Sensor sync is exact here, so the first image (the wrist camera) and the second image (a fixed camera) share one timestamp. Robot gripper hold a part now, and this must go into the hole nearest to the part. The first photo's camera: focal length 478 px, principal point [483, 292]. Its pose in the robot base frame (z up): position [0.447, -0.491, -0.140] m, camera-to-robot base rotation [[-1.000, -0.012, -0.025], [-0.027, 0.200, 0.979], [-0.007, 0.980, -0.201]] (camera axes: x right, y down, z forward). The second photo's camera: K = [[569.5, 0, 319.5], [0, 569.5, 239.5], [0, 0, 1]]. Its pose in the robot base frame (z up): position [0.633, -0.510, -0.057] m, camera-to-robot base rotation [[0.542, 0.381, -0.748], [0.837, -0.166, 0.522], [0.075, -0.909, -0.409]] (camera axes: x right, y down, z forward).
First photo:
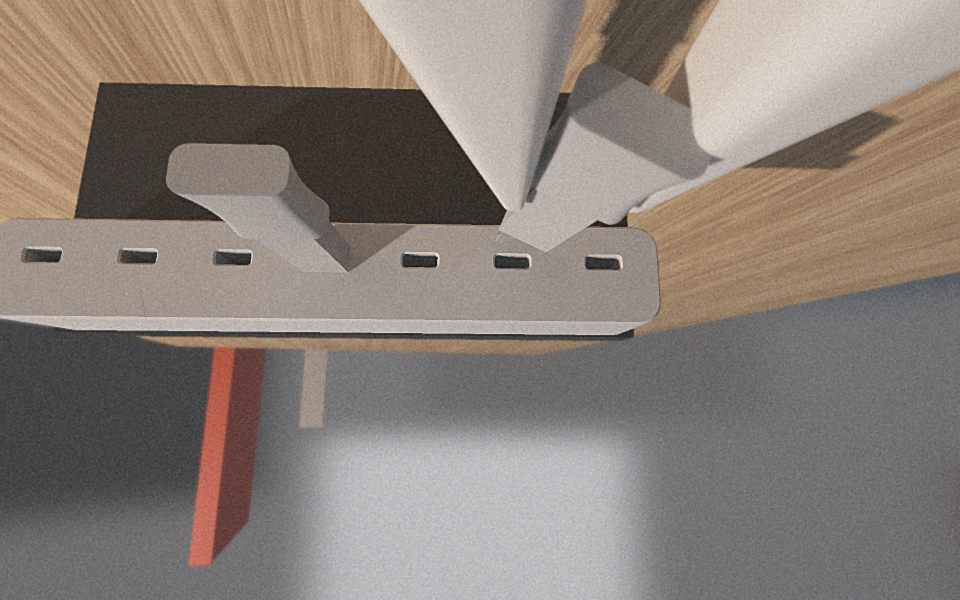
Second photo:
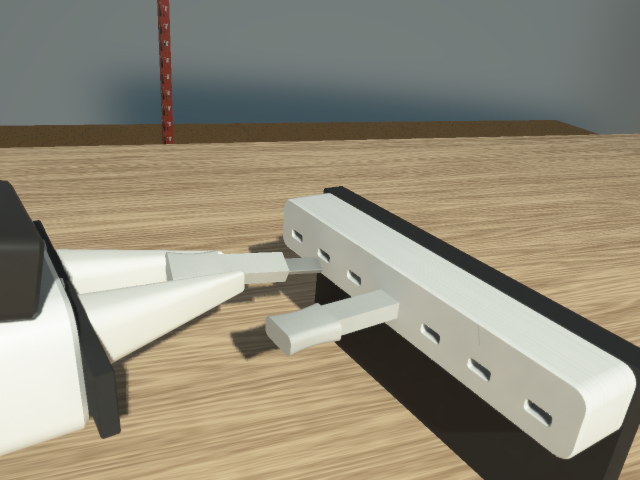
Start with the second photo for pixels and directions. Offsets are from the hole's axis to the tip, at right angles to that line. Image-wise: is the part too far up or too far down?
Too far down
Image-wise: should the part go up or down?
Up
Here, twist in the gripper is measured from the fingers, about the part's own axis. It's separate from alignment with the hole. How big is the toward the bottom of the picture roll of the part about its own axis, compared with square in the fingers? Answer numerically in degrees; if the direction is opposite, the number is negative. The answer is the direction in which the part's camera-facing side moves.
+23
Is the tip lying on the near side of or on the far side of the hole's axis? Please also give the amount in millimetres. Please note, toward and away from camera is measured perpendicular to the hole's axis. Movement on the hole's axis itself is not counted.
1.5 mm to the far side
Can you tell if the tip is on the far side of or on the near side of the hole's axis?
Far side
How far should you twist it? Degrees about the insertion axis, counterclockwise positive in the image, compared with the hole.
+22
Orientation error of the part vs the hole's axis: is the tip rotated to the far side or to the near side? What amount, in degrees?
5° to the near side
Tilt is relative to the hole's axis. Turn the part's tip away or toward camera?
away
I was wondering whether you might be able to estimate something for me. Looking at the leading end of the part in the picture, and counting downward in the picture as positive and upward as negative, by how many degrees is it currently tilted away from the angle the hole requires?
+9°
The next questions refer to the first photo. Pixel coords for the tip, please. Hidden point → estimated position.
[510, 243]
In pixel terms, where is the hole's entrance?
[512, 261]
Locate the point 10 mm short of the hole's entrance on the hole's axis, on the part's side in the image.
[515, 250]
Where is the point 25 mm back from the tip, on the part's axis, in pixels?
[537, 218]
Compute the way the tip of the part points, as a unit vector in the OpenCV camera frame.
[-0.17, 0.11, 0.98]
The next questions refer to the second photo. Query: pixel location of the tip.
[319, 264]
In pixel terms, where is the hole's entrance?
[323, 255]
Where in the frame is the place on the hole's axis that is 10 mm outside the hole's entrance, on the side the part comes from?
[305, 259]
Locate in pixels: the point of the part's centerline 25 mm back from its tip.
[269, 267]
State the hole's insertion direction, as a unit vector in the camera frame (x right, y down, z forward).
[0.84, -0.17, 0.52]
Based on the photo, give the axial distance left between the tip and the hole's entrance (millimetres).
2.6
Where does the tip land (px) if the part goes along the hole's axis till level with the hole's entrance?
[323, 263]
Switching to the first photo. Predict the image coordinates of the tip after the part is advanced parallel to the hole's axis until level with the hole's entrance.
[509, 246]
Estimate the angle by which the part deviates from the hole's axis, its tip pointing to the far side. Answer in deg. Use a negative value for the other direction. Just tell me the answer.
+3
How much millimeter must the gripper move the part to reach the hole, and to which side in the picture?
1.8 mm to the right
